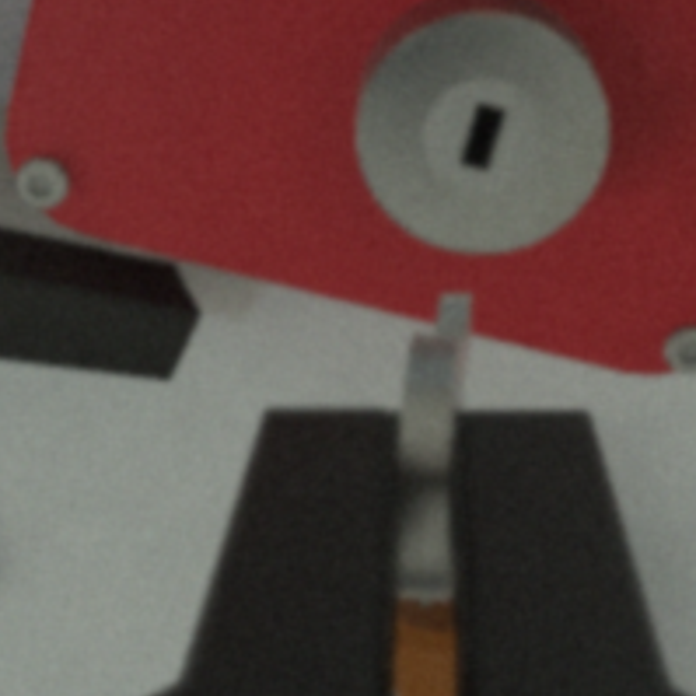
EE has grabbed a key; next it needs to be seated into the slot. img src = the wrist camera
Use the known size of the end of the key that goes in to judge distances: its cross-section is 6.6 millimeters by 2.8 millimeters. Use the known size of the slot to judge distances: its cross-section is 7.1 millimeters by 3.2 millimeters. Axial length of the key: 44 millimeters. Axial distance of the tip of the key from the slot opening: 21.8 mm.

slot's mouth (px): x=482, y=137
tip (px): x=457, y=303
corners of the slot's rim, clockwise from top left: x=477, y=101, x=507, y=109, x=488, y=171, x=458, y=164
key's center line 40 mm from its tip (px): x=426, y=502
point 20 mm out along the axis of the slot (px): x=492, y=198
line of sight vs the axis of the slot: 17 degrees
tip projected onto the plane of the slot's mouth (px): x=450, y=227
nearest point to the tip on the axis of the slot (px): x=492, y=204
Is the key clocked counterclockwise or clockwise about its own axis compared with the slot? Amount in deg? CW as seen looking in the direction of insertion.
counterclockwise, 15 degrees
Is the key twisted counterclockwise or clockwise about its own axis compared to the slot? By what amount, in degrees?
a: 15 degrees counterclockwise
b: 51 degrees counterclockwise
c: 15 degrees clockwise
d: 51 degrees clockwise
a
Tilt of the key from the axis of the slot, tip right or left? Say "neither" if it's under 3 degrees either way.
right
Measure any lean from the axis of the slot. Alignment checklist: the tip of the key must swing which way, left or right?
left
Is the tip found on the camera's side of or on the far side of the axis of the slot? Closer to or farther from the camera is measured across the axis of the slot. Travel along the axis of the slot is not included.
far side
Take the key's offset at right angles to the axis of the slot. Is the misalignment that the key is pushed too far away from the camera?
Yes
